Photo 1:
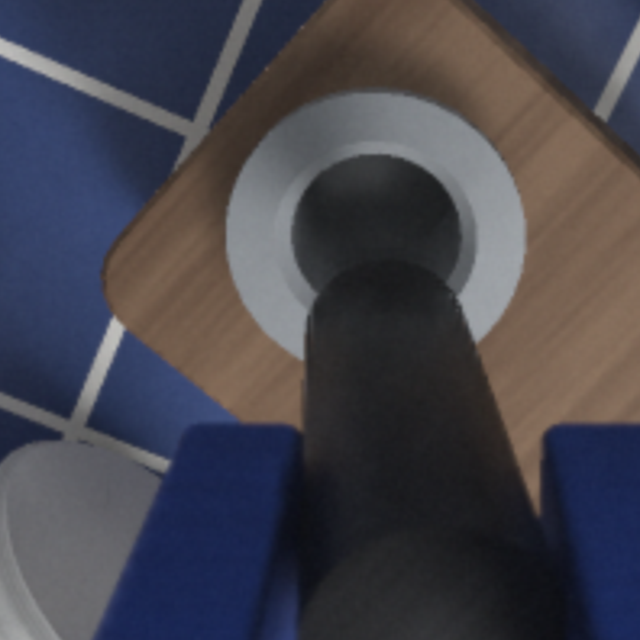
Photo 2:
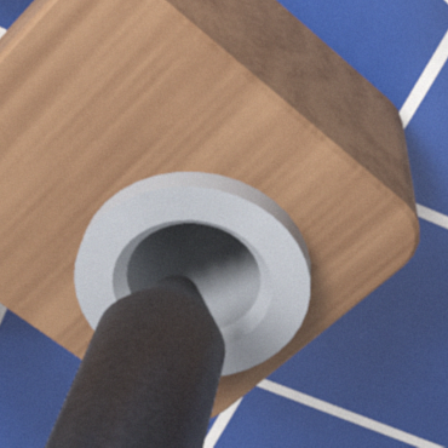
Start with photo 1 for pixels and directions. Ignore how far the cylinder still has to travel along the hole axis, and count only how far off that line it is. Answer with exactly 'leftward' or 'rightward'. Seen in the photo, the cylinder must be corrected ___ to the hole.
leftward
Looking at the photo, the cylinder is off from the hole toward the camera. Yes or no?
No
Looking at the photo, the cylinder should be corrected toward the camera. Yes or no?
Yes
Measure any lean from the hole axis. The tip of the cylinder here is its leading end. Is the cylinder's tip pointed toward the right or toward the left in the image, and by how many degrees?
Toward the left, 5°
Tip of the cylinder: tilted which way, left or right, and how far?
5° to the left
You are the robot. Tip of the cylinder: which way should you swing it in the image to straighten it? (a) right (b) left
a
